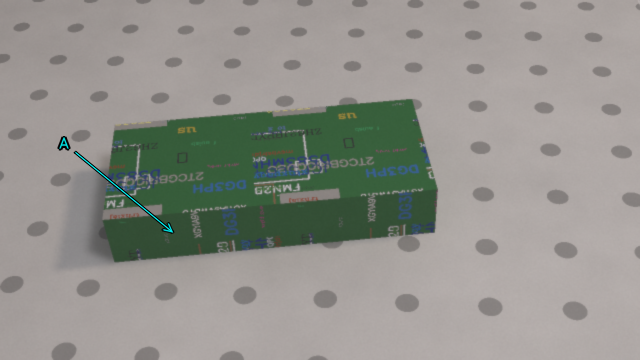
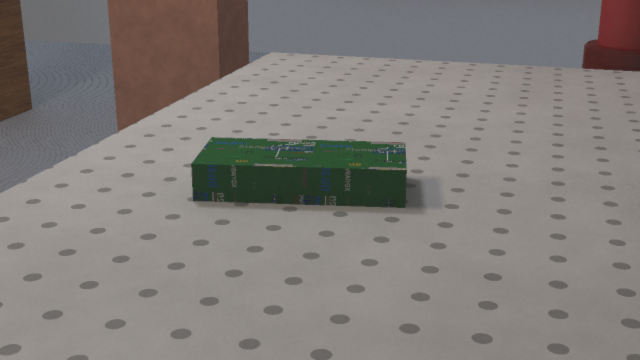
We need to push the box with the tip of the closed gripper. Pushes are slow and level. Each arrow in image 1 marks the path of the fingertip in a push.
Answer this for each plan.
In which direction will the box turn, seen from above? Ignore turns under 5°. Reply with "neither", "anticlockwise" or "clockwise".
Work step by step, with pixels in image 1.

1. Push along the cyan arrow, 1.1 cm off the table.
Center of mass: [269, 177]
Path: [75, 152] to [172, 231]
Looking along the push, its line passes 4.7 cm right of the center of mass.
Pushing on the right turns it counterclockwise.
Answer: anticlockwise
